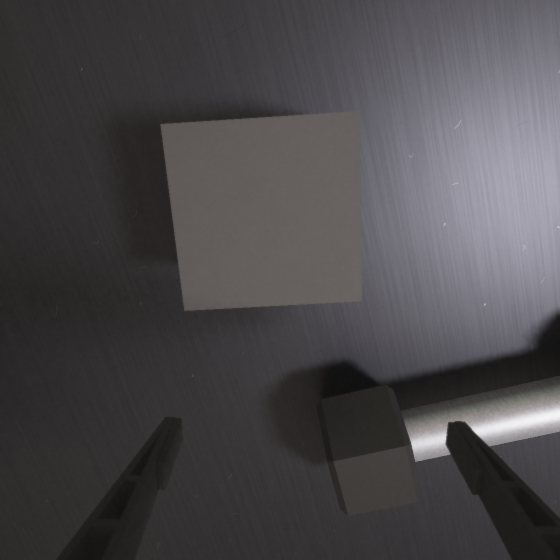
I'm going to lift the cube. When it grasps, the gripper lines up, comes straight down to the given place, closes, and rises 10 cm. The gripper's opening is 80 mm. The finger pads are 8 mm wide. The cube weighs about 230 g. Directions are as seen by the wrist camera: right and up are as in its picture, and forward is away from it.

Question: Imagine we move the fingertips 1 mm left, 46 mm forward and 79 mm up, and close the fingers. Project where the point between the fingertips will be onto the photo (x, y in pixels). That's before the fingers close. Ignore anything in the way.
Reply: (302, 197)

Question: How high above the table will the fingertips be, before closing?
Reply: 31 mm

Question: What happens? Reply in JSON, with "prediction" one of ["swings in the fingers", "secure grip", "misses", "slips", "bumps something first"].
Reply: {"prediction": "bumps something first"}

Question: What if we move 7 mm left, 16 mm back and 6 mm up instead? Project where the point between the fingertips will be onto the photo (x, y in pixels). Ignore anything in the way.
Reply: (293, 429)

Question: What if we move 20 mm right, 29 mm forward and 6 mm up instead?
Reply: (361, 388)

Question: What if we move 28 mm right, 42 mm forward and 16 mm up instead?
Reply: (377, 355)

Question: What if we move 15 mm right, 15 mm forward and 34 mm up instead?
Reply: (356, 315)

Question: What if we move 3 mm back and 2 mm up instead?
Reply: (314, 428)

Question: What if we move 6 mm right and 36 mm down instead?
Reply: (332, 549)

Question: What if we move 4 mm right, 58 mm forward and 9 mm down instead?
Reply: (313, 406)
